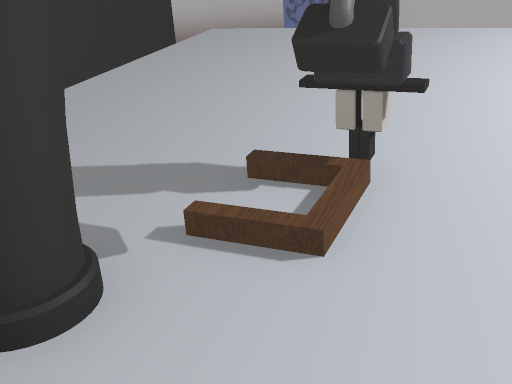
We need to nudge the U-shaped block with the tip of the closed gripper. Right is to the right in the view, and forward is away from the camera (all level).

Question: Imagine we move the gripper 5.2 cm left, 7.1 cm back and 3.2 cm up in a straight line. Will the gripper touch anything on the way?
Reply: Yes.
